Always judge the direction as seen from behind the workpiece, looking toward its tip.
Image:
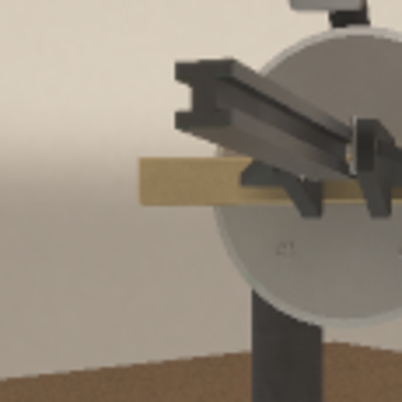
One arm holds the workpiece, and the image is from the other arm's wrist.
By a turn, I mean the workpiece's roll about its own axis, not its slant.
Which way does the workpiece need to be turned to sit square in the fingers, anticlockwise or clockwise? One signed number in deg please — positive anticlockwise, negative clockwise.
0
